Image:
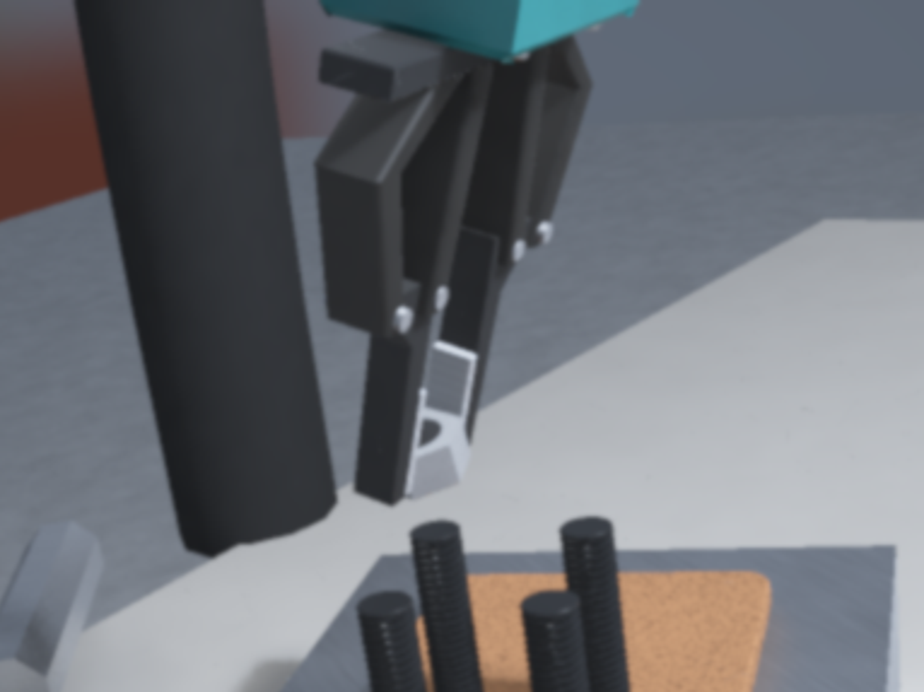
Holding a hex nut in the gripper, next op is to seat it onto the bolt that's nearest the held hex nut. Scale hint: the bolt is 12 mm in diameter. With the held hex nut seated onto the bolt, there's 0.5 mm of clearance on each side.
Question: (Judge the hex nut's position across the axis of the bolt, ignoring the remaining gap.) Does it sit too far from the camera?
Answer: Yes.
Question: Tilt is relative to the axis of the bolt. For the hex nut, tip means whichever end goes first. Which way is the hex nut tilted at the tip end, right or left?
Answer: Right
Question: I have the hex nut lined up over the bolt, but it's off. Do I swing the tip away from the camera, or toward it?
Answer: Toward the camera.
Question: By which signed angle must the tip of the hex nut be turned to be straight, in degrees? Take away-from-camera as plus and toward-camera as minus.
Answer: -11°
